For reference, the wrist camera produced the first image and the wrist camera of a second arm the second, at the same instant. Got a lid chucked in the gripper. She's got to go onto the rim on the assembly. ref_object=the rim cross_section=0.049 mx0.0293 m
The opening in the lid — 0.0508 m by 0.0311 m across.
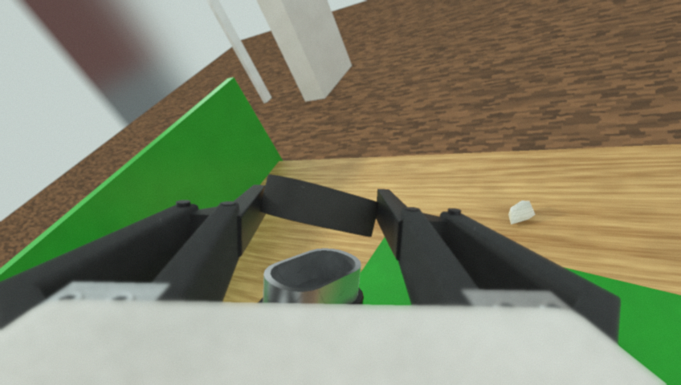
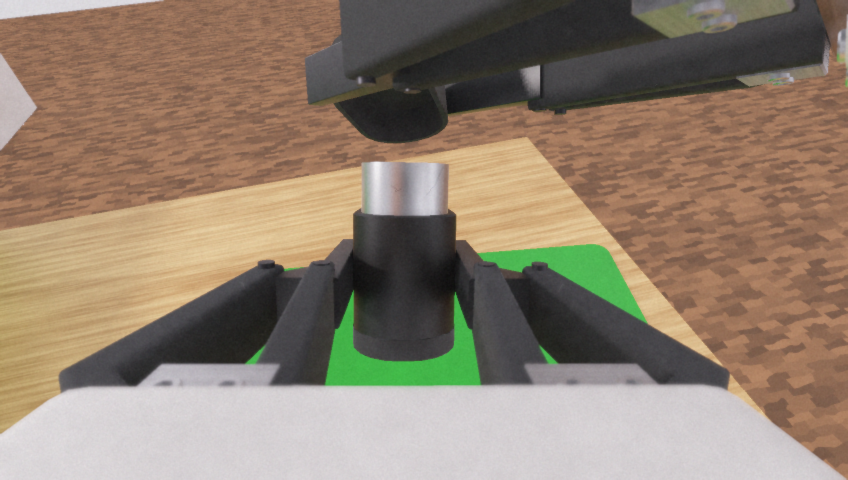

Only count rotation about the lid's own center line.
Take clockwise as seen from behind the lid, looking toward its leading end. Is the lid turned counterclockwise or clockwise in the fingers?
counterclockwise
